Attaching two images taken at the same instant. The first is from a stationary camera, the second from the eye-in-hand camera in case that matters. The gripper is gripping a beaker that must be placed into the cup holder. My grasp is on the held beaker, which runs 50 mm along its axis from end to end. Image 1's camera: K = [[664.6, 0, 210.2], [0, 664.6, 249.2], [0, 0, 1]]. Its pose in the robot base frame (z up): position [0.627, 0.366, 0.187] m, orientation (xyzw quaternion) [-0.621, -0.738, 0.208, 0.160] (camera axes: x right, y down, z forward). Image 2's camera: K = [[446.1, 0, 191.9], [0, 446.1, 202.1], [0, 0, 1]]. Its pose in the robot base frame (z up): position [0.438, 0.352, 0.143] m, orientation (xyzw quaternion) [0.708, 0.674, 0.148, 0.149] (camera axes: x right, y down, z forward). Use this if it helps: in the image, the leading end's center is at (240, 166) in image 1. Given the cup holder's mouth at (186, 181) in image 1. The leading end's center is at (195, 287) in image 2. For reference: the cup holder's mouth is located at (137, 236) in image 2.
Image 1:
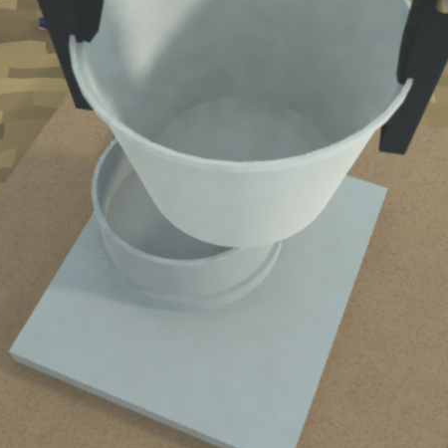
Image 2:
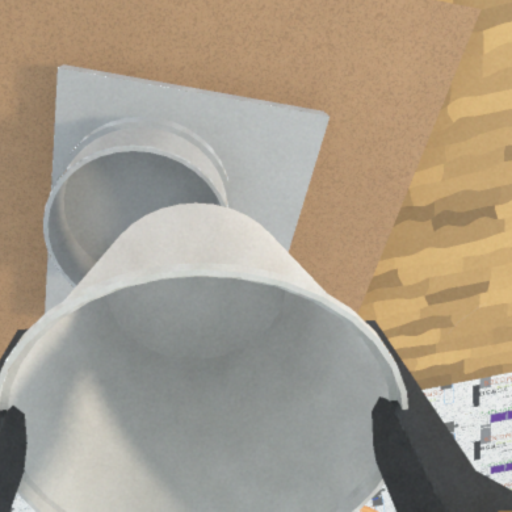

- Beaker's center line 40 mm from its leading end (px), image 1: (242, 60)
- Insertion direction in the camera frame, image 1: [0.02, 0.51, 0.86]
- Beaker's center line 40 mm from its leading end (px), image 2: (198, 401)
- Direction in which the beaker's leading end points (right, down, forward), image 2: [-0.01, -0.41, 0.91]
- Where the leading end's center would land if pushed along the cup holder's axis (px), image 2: (194, 252)
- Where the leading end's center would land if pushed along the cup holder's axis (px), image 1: (239, 206)

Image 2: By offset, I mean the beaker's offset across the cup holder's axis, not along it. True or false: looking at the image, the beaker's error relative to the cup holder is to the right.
True

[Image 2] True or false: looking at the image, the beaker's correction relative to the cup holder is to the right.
False

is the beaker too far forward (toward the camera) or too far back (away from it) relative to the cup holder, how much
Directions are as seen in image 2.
too far back, 4.0 mm

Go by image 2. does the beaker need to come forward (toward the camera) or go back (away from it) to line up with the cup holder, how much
forward, 4.0 mm

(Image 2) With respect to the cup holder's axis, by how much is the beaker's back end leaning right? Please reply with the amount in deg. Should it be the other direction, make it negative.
0

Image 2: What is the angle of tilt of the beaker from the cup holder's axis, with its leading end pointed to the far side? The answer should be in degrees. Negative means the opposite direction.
0

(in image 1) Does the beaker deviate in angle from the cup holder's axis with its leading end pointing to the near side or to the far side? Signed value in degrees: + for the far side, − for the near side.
0
